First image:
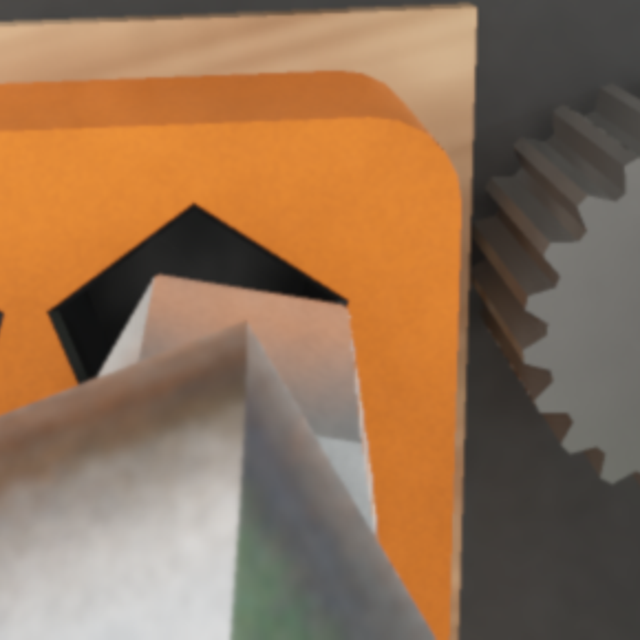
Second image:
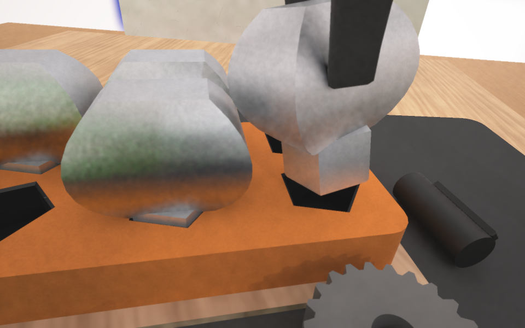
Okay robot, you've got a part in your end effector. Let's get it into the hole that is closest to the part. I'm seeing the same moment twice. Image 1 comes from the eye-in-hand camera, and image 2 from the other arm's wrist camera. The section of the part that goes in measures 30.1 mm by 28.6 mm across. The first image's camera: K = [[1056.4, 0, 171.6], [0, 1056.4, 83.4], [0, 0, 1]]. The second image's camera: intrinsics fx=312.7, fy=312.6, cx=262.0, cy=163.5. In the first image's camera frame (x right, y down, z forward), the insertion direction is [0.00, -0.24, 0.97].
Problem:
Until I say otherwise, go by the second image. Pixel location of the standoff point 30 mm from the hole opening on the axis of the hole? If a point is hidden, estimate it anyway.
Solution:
(333, 117)

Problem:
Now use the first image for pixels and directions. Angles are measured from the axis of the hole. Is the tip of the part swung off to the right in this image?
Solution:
Yes.

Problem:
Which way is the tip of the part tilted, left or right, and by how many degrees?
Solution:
Right, 6 degrees

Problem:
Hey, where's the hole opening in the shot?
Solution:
(199, 350)

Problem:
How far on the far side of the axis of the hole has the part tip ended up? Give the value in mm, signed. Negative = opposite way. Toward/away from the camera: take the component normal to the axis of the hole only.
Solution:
-0.1

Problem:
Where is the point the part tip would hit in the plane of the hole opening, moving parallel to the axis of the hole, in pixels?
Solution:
(226, 348)

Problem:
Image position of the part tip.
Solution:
(231, 389)

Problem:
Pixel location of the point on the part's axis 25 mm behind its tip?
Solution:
(217, 596)

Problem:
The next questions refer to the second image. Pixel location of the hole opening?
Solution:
(320, 186)

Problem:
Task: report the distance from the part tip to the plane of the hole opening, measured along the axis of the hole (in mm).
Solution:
8.6 mm

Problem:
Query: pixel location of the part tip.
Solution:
(326, 172)

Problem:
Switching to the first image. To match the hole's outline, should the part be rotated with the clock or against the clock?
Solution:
with

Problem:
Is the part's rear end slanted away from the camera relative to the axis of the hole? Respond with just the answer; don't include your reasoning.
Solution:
yes

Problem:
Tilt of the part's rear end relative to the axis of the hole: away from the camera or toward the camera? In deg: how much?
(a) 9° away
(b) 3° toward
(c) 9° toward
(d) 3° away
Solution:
a

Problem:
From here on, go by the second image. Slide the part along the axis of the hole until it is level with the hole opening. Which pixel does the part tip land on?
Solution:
(323, 190)

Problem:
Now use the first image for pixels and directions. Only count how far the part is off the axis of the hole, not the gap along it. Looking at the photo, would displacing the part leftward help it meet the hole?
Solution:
Yes

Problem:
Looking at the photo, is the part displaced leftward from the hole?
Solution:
No

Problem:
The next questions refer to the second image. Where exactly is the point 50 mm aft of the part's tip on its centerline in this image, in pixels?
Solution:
(322, 29)

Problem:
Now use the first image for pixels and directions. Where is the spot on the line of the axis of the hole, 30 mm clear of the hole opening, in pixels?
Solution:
(208, 529)

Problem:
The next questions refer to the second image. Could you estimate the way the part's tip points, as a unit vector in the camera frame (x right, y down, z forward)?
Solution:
[0.13, 0.86, 0.49]

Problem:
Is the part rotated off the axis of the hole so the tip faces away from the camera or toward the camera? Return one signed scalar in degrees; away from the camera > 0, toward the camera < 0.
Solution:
-1
